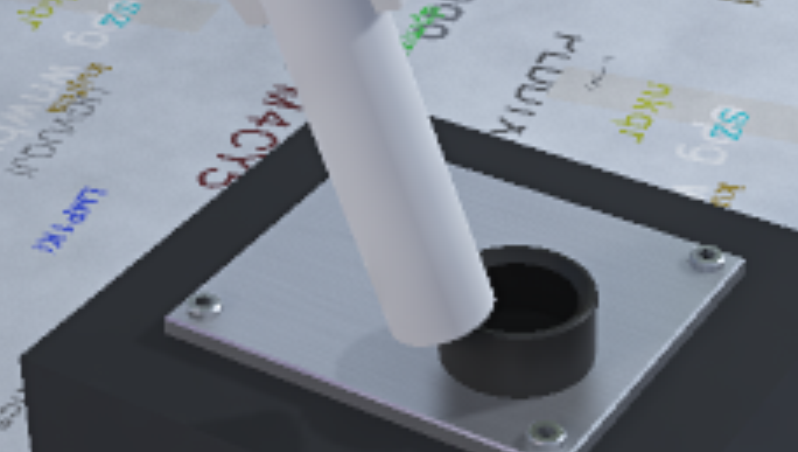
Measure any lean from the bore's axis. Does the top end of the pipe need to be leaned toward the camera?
Yes
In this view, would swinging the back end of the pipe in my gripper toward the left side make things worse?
Yes
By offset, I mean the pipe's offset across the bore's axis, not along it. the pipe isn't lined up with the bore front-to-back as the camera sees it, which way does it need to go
back, away from the camera
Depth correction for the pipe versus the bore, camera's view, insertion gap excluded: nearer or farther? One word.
farther
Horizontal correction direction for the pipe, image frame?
right
